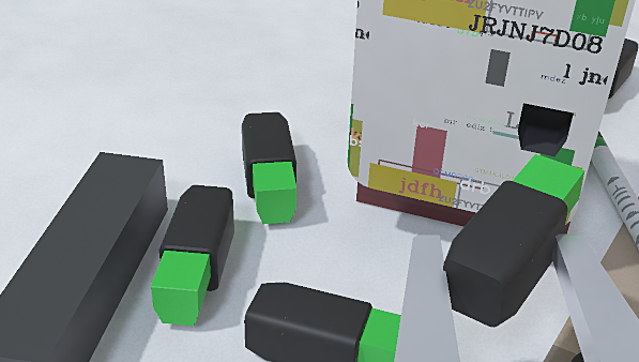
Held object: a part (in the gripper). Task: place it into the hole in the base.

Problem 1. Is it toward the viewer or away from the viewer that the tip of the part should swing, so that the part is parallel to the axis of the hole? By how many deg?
1° away
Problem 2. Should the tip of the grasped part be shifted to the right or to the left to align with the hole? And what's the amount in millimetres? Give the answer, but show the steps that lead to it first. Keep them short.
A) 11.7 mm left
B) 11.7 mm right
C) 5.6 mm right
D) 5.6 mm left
Tip at (556, 184), hole at (543, 131)
Gap along the axis ≈ 23.3 mm
Pushed straight in, it lands at (563, 135)
Its miss has a component of 21.3 px to the right
Scale that way ≈ 3.82 px/mm
Offset = 21.3 / 3.82 = 5.6 mm
Answer: D
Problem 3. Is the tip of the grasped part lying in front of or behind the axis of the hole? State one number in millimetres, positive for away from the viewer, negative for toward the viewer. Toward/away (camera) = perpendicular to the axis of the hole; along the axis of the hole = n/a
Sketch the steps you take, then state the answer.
Tip at (556, 184), hole at (543, 131)
Gap along the axis ≈ 23.3 mm
Pushed straight in, it lands at (563, 135)
Its miss has a component of 0.8 px away from the viewer
Scale that way ≈ 3.18 px/mm
Offset = 0.8 / 3.18 = 0.3 mm
Answer: 0.3
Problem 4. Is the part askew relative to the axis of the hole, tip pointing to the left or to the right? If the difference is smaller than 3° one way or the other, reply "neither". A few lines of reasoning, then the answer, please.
Tip at (556, 184)
30 mm back along its center line: (502, 253)
If it were straight, that would be at (544, 264)
The difference has a component of 42.9 px to the left
At about 4.73 px/mm, that's 42.9 / 4.73 = 9.1 mm
Its rear end leans asin(9.1 / 30) = 18° that way, so its tip points to the right
Answer: Right
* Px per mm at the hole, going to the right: 3.8
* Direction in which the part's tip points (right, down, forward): [0.56, -0.48, 0.68]
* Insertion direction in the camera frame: [0.29, -0.54, 0.79]
